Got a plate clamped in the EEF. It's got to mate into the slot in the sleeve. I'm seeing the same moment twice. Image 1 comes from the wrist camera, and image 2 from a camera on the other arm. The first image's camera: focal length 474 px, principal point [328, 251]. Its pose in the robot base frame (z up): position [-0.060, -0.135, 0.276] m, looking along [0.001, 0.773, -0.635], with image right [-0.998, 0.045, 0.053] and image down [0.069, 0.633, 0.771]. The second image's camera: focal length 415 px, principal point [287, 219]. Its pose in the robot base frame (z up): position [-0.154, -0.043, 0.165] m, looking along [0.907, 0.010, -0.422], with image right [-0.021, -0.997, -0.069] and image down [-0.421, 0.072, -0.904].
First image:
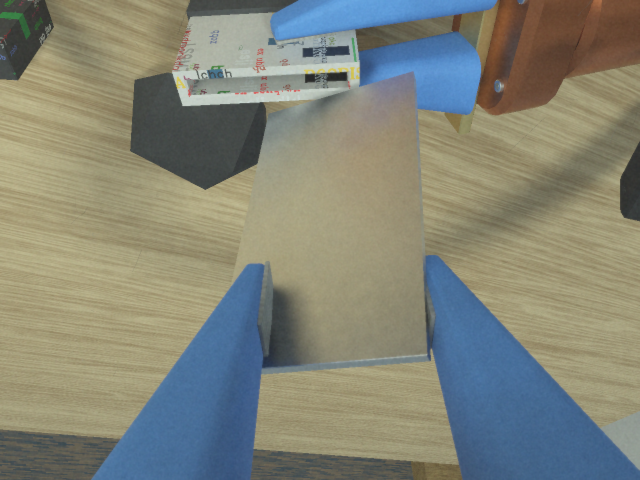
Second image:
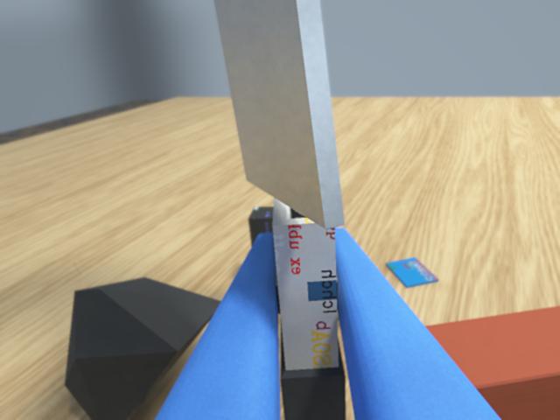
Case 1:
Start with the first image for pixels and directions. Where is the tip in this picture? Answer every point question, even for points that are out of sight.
[338, 97]

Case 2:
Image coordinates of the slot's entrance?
[268, 84]

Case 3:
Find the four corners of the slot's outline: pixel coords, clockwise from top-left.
[186, 81], [348, 72], [348, 88], [190, 96]

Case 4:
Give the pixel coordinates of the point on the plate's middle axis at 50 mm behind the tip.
[328, 207]

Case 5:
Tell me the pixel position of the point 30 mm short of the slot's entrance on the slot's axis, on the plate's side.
[263, 138]

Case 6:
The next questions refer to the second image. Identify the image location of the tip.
[283, 197]

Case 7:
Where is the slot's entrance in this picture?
[298, 178]

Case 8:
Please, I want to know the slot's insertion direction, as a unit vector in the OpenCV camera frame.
[0.07, 0.91, 0.40]

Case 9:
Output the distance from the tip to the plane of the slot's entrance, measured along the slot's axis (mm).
3.5 mm

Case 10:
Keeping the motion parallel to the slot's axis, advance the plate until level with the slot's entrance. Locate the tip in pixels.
[284, 211]

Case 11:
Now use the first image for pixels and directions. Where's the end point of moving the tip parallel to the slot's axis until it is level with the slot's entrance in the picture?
[338, 91]

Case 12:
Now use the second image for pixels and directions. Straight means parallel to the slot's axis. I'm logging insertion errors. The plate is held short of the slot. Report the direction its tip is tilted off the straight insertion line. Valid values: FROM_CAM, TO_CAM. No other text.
TO_CAM

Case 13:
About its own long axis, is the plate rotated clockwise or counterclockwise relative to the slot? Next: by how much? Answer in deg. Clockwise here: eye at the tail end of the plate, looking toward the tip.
Counterclockwise, 20°

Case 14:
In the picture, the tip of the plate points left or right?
right

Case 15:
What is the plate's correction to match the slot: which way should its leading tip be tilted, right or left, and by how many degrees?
Left, 4 degrees

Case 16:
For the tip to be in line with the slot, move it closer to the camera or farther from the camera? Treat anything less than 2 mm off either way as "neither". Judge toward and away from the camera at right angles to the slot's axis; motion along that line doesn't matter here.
Farther

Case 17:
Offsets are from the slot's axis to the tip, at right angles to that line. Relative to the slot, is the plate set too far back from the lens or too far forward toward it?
Too far forward toward the lens, 24.2 mm.

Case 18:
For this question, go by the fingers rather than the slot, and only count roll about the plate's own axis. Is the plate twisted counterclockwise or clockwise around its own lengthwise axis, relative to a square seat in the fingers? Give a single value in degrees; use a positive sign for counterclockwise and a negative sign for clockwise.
20

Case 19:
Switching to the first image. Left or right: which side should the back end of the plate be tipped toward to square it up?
Right

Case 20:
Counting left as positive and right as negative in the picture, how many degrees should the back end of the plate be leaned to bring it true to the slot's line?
-6°

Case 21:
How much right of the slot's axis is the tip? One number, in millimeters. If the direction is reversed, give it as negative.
24.4

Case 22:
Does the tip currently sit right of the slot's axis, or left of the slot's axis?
Right
